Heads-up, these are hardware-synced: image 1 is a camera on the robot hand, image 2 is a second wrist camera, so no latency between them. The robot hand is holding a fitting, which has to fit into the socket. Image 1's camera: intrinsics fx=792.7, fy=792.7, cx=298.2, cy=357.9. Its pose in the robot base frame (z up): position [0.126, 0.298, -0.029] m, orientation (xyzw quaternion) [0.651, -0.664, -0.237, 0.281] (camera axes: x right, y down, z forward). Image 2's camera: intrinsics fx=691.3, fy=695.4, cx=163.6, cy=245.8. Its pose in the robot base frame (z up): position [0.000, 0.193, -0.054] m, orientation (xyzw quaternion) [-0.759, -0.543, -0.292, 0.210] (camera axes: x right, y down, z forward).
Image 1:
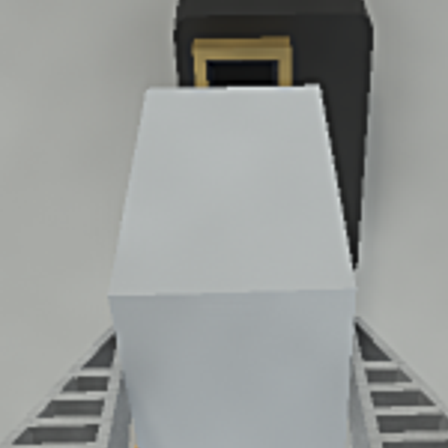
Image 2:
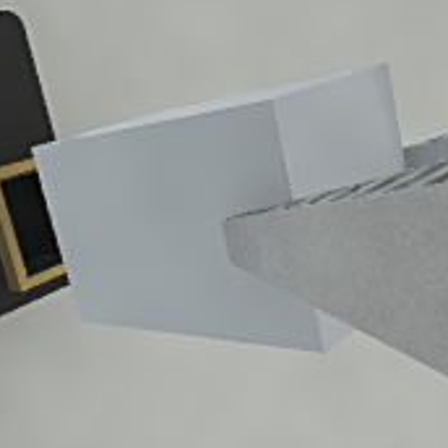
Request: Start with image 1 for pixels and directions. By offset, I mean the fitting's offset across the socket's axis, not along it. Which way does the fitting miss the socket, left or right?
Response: left
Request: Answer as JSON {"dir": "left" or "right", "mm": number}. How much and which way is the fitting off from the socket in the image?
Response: {"dir": "left", "mm": 2}
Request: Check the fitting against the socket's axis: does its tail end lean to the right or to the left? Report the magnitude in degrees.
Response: 0°
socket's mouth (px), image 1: (244, 114)
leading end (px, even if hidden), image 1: (237, 140)
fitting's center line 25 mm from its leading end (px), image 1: (238, 192)
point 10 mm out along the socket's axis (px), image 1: (245, 131)
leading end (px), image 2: (74, 216)
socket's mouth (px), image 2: (39, 220)
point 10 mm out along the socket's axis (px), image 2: (58, 219)
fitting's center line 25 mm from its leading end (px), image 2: (131, 213)
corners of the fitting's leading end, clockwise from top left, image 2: (39, 180), (83, 166), (106, 250), (65, 268)
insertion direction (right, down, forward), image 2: [-0.67, 0.00, 0.74]
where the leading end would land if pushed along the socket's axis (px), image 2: (45, 218)
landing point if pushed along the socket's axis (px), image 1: (237, 113)
